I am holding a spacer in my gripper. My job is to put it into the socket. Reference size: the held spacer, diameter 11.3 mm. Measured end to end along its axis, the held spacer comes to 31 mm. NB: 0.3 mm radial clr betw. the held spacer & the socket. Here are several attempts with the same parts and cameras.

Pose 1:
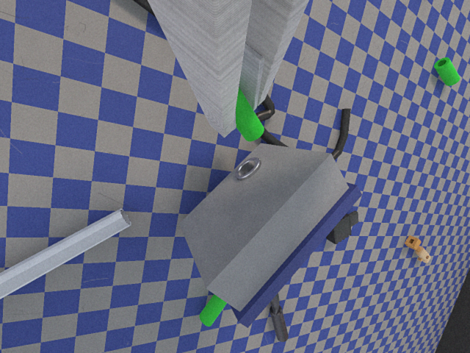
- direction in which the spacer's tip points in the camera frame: [0.51, 0.52, 0.68]

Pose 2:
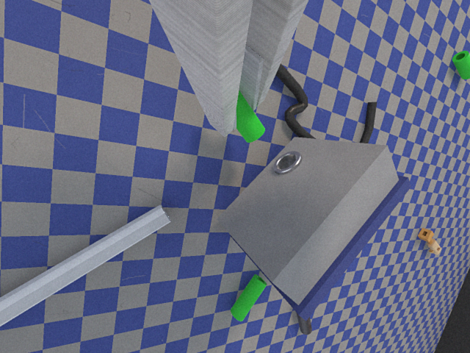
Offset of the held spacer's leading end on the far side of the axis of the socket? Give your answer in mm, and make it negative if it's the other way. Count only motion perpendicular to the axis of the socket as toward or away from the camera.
-3
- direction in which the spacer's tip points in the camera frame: [0.58, 0.65, 0.50]

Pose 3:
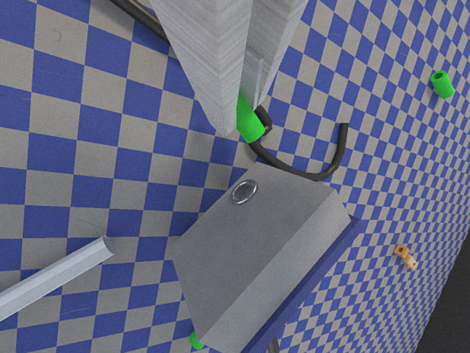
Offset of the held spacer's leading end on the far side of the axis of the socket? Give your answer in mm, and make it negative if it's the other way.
5
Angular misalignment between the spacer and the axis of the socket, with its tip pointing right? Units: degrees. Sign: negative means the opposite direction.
1
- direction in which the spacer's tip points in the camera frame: [0.58, 0.68, 0.45]

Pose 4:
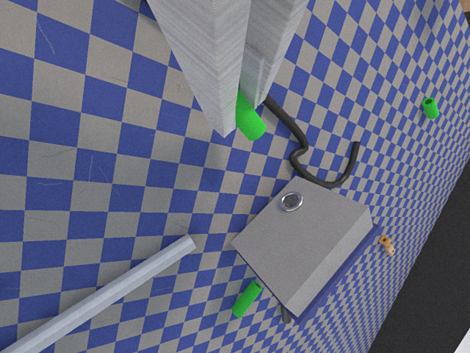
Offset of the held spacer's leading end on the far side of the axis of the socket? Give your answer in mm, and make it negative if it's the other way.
-5
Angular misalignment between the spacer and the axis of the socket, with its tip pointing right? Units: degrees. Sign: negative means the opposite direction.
9
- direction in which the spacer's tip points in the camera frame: [0.60, 0.52, 0.61]
